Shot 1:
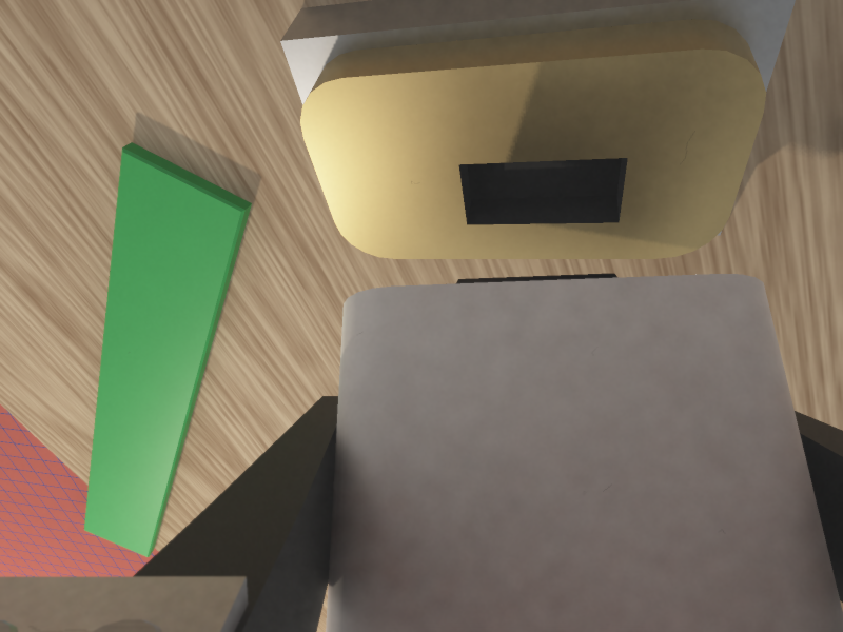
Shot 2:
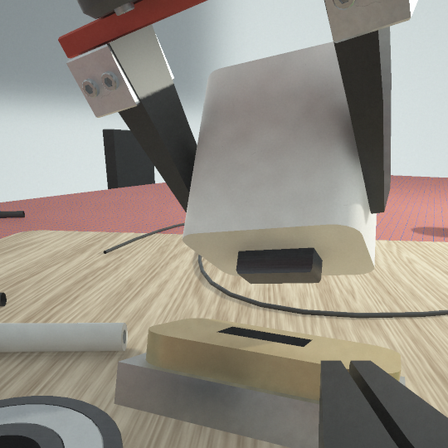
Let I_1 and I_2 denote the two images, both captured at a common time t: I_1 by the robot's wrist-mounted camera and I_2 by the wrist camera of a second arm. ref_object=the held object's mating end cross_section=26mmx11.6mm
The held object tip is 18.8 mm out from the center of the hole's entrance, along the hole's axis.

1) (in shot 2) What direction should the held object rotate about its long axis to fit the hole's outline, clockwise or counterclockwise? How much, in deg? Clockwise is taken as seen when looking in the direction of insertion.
6° counterclockwise
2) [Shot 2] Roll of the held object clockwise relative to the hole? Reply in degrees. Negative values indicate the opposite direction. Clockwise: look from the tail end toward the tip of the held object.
6
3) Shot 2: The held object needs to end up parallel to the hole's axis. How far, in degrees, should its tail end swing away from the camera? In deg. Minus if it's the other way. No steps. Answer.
-20
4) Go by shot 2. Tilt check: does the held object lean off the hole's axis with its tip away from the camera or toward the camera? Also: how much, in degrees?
20° toward
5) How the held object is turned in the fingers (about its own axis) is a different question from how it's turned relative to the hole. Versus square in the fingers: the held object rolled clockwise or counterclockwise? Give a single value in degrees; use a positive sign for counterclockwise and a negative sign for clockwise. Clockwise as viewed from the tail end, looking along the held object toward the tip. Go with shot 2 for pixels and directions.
5
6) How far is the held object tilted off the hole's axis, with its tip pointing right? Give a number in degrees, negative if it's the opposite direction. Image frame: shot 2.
1
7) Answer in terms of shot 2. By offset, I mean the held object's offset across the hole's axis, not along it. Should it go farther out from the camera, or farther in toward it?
Farther in toward the camera, 4.9 mm.
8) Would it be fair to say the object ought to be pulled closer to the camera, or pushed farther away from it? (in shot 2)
pulled
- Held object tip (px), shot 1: [532, 289]
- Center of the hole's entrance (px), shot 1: [540, 194]
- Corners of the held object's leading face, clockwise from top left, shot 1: [458, 279], [614, 273], [600, 299], [460, 304]
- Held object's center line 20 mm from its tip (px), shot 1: [541, 406]
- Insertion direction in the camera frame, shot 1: [0.17, -0.77, 0.61]
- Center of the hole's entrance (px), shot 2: [265, 336]
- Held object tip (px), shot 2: [278, 278]
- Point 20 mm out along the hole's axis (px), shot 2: [272, 274]
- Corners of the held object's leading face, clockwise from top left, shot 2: [237, 273], [310, 272], [318, 283], [250, 283]
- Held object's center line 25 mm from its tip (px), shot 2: [285, 209]
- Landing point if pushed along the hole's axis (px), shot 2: [271, 334]
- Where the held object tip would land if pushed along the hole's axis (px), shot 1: [536, 216]
